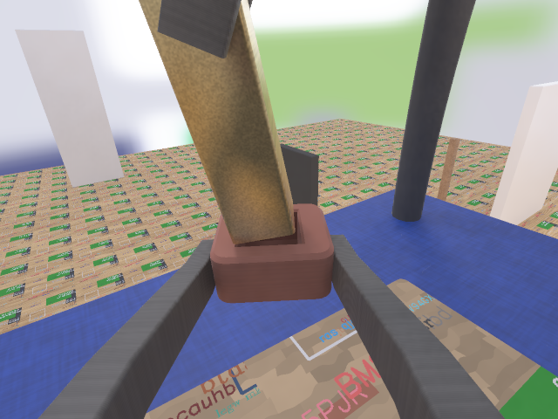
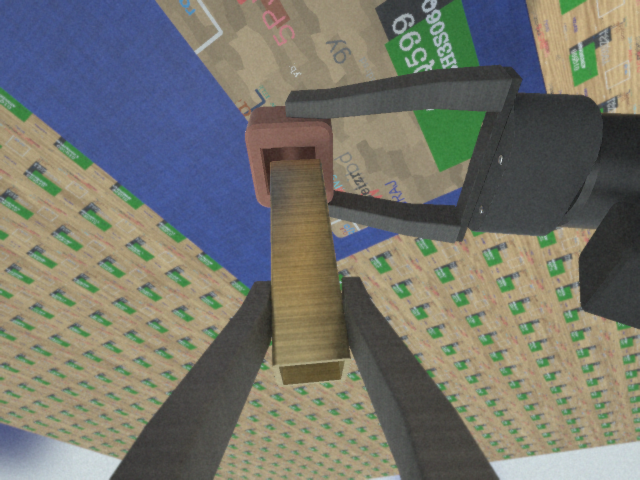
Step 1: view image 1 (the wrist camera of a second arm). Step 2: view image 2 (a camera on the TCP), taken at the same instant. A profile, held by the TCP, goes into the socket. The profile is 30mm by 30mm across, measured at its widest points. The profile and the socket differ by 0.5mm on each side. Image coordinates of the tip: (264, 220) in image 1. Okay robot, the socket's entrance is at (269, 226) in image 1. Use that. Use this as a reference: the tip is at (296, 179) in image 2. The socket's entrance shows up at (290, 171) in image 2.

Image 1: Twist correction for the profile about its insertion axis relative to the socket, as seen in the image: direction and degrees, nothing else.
counterclockwise 2°
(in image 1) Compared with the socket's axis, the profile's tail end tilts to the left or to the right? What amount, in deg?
left, 10°
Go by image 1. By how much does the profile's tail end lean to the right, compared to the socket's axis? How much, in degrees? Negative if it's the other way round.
-10
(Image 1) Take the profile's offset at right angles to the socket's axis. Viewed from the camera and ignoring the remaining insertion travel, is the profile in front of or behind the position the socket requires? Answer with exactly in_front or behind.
in_front
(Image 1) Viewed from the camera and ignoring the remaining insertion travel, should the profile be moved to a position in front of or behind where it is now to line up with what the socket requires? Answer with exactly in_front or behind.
behind
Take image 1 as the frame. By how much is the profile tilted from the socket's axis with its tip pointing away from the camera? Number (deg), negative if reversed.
3
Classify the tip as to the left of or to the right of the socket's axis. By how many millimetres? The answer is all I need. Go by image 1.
left, 2.5 mm
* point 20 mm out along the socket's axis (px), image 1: (267, 191)
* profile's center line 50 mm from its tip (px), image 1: (235, 123)
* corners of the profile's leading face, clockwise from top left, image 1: (239, 209), (292, 199), (295, 234), (231, 245)
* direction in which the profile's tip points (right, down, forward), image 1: [0.21, 0.81, 0.54]
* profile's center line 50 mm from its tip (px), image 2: (301, 244)
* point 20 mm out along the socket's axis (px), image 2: (289, 189)
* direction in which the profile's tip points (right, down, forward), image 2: [-0.10, -0.79, 0.60]
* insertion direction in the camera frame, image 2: [-0.04, -0.68, 0.73]
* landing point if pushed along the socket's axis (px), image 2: (296, 174)
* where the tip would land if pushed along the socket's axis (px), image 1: (265, 230)
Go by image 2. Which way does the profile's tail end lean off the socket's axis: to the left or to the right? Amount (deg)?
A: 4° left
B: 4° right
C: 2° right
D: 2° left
B
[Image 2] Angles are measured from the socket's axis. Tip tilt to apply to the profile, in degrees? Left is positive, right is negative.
-4°
